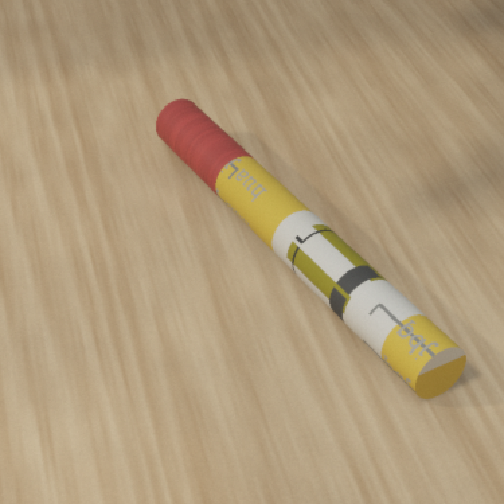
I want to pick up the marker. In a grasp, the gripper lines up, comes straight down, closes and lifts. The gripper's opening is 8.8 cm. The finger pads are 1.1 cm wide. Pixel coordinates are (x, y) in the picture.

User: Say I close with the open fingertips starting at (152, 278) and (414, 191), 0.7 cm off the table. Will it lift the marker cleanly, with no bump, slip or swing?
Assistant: Yes
